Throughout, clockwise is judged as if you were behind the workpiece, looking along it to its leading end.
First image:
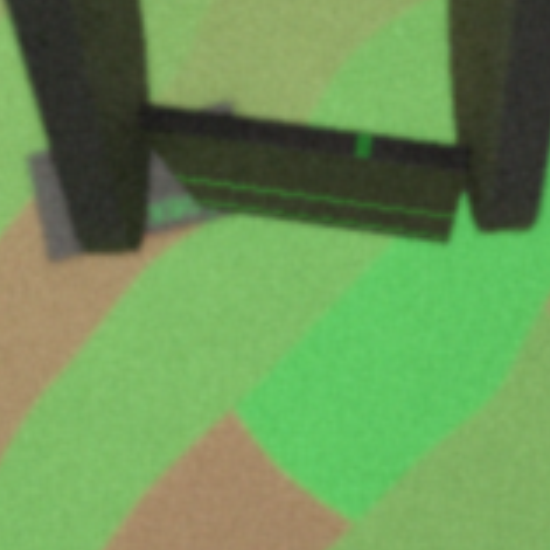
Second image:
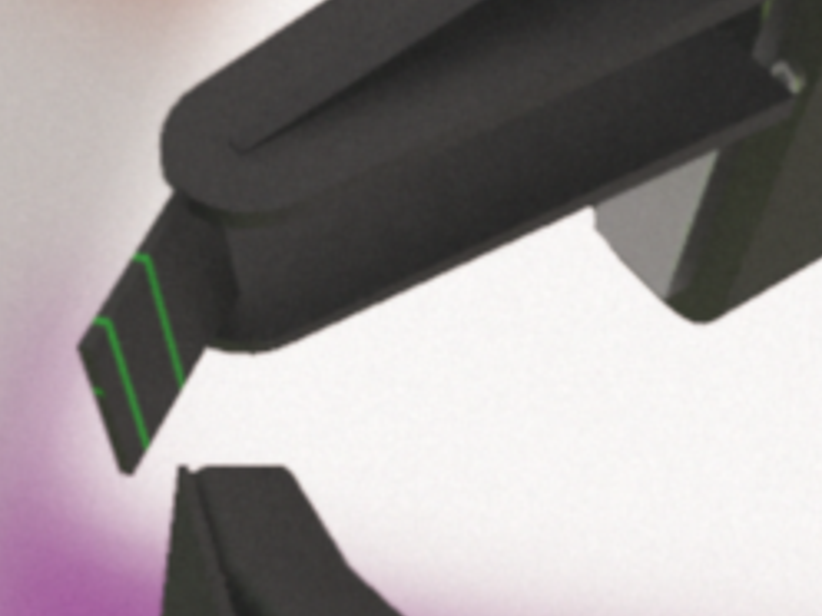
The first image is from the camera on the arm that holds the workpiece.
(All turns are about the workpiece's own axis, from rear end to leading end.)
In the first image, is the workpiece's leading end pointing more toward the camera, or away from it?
Away
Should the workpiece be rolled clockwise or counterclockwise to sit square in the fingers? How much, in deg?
12° counterclockwise
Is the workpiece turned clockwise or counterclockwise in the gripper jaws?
Clockwise
